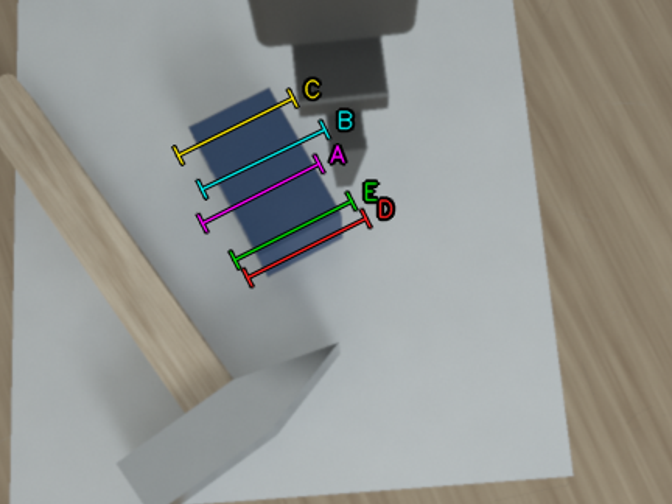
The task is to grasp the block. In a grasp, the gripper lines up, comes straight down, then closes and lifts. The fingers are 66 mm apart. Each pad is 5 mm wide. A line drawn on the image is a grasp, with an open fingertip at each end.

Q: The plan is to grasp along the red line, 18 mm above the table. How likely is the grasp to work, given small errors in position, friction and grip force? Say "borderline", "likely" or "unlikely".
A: unlikely
